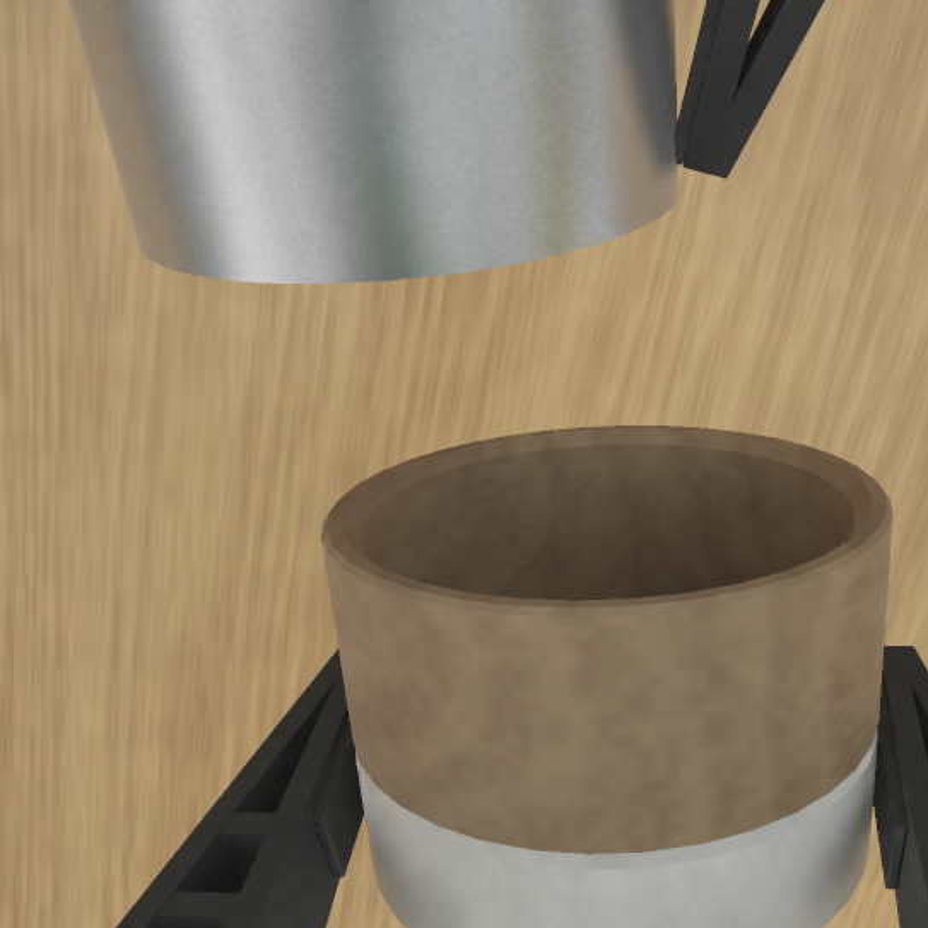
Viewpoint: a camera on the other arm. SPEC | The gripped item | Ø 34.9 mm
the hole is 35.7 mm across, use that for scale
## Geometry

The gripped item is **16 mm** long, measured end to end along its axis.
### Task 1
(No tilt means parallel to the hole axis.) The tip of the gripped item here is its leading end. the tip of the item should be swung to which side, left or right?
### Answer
left
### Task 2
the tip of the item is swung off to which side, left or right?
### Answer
right
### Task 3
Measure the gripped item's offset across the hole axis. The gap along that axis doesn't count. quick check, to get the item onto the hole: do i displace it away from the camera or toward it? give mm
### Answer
toward the camera, 2 mm
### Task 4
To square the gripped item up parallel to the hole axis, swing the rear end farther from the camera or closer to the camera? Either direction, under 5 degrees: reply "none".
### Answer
farther
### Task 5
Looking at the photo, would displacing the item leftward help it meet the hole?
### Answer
No
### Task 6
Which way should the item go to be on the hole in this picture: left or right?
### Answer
right
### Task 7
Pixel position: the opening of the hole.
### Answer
(606, 496)
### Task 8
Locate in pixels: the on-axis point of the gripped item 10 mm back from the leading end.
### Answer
(390, 37)
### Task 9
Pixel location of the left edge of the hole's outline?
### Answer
(359, 512)
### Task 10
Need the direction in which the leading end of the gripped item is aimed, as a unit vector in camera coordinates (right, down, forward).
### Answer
[0.06, 0.84, 0.54]
